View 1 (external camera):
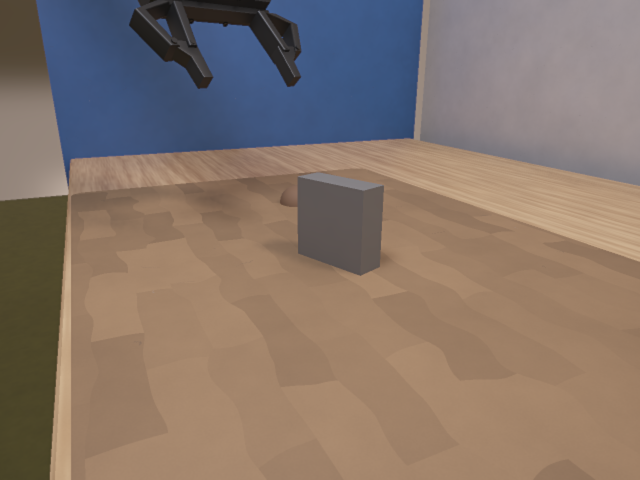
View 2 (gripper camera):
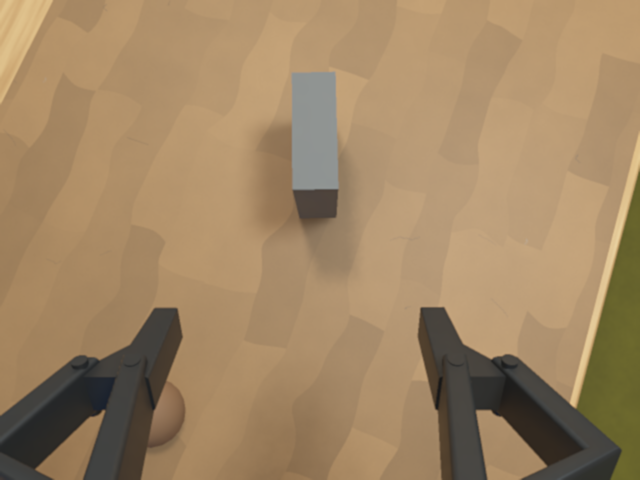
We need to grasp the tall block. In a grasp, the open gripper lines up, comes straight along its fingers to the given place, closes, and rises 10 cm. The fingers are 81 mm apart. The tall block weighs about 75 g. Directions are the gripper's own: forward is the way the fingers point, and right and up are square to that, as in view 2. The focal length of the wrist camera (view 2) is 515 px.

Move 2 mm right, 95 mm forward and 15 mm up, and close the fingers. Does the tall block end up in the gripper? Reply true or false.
true

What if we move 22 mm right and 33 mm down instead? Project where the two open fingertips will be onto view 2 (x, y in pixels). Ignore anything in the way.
(252, 394) and (471, 394)

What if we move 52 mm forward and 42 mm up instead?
(198, 153) and (406, 151)

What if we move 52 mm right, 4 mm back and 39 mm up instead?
(333, 227) and (608, 225)
